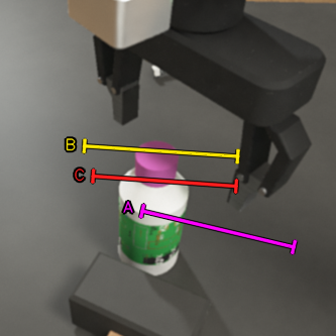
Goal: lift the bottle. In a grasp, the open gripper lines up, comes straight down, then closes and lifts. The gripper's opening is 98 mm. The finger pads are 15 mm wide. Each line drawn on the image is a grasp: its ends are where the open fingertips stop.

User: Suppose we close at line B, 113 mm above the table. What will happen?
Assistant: The fingers miss it, and close on air.
